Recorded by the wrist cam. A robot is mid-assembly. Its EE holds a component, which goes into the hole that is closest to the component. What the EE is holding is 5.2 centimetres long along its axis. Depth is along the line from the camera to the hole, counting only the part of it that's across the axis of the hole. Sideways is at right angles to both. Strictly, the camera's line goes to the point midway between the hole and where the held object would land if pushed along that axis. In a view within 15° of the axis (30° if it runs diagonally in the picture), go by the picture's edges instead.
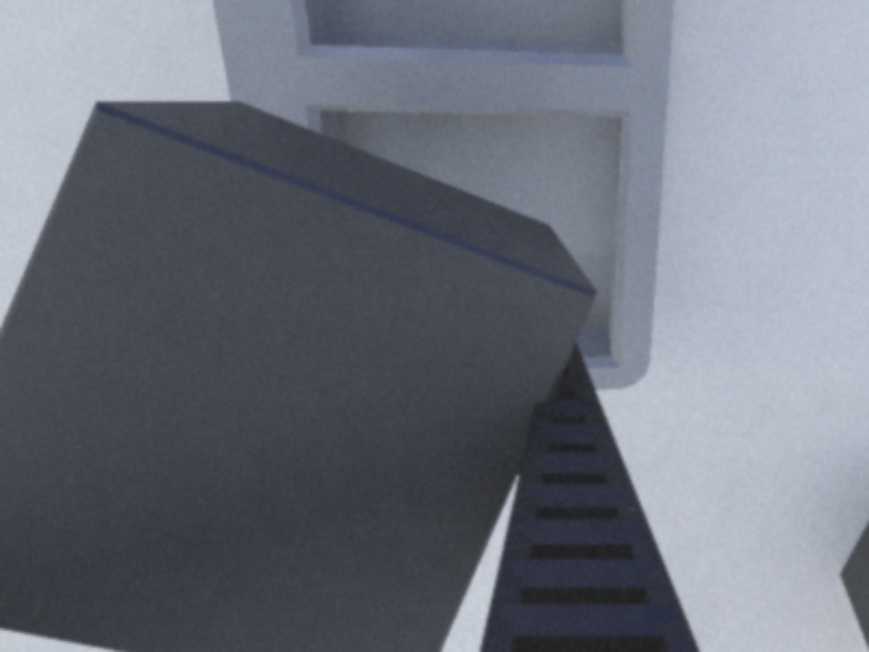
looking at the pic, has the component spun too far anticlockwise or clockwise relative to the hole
clockwise
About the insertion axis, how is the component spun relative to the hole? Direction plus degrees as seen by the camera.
CW 24°
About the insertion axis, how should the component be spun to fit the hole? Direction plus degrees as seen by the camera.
CCW 24°
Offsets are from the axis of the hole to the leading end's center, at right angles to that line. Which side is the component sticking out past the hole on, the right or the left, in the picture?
left
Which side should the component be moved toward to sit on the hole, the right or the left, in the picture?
right
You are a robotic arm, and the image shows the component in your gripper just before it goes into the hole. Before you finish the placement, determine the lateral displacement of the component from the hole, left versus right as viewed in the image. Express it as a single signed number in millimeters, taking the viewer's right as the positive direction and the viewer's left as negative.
-21 mm
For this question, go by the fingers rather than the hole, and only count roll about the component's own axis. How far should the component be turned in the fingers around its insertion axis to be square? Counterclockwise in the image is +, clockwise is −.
24°
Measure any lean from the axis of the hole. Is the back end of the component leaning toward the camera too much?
Yes
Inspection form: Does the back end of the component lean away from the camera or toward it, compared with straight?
The back end leans 18° toward the camera.
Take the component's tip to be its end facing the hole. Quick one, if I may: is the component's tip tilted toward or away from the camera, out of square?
Away
